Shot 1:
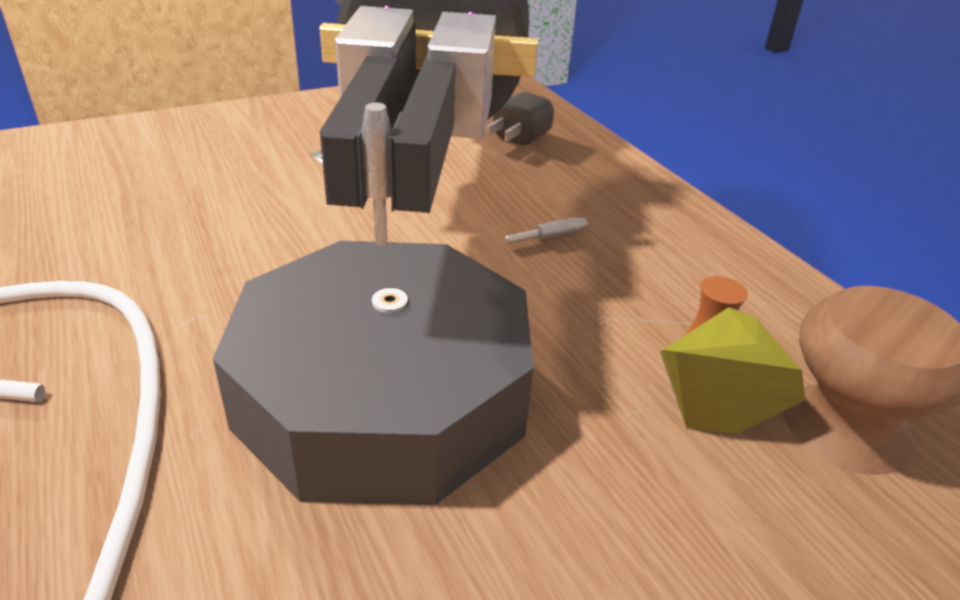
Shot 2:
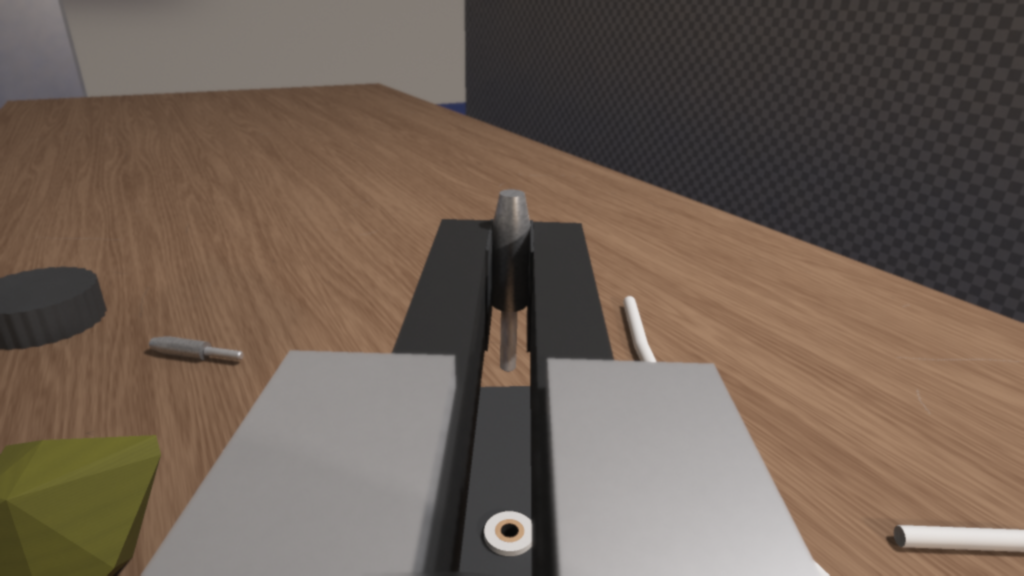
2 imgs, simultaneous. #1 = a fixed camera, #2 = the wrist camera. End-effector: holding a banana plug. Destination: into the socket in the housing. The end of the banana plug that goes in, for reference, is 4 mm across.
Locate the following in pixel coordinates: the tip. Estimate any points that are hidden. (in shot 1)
(381, 243)
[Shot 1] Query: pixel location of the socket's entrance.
(389, 298)
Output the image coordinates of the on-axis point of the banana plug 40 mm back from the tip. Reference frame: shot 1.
(376, 123)
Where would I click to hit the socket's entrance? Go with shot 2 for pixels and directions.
(509, 530)
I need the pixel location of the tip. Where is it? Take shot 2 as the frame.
(507, 368)
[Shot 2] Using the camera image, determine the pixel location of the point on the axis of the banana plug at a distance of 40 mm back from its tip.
(511, 214)
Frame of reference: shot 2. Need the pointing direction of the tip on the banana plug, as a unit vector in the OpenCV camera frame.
[-0.02, 0.90, 0.43]
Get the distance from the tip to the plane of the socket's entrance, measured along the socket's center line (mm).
35 mm
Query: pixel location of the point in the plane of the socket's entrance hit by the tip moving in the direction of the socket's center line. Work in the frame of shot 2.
(505, 478)
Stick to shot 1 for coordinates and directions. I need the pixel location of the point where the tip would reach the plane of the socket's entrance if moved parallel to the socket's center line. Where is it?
(385, 330)
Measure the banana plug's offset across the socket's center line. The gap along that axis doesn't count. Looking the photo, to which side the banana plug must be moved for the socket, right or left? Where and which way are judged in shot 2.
Right
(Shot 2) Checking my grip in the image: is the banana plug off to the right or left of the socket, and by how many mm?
Left, 2 mm
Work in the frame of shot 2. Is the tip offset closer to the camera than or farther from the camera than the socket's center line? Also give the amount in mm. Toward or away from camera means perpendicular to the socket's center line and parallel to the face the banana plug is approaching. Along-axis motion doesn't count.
farther, 18 mm
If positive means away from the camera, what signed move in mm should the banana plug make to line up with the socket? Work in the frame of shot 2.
-18 mm
